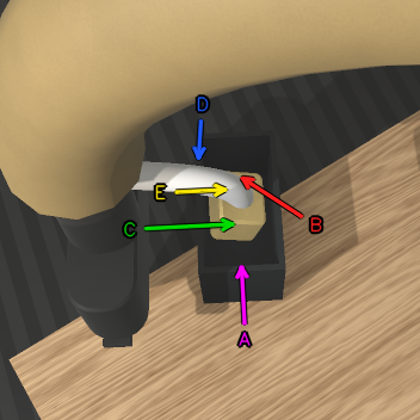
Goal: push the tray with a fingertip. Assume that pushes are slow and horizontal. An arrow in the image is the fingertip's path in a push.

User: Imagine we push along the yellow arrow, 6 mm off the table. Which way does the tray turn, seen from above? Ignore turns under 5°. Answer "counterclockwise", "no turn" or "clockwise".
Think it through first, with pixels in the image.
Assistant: The push goes from [176, 192] to [224, 189].
In the image, it goes mostly right.
The center of mass is at [239, 220]. Projected to the push's height, it's at [239, 232].
The push's line passes above the center of mass.
Pushing right, above the center of mass, turns it clockwise.
Answer: clockwise
